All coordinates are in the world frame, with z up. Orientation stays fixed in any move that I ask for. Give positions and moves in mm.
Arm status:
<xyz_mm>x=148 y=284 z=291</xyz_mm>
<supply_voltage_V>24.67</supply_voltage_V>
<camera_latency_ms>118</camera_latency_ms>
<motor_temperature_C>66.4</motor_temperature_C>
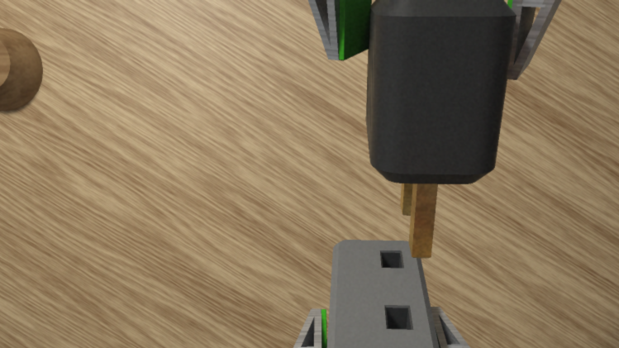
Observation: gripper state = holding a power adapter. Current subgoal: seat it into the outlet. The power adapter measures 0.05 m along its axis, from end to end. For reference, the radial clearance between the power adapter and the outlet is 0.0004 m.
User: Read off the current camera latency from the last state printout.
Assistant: 118 ms
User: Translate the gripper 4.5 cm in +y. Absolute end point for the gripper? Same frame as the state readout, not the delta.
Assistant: x=148 y=329 z=291
